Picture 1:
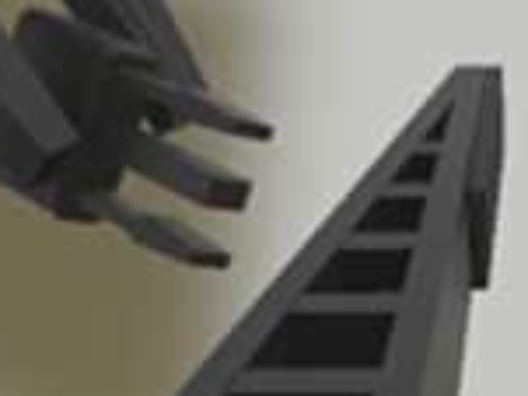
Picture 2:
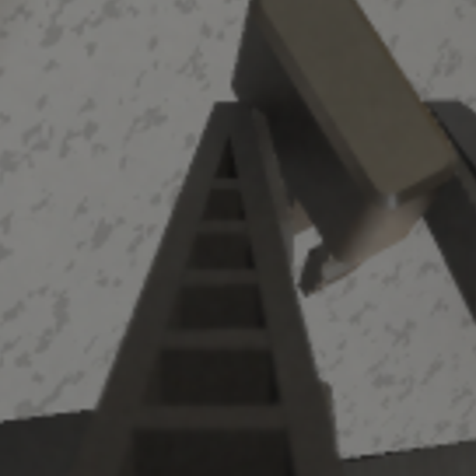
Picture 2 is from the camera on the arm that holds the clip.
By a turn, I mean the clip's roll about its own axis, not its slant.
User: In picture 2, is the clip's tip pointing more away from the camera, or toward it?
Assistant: Away
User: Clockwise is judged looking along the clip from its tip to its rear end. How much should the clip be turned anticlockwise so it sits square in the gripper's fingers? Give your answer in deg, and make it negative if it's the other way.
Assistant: 28
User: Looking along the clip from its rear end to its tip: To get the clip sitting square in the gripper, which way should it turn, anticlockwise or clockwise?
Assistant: Clockwise
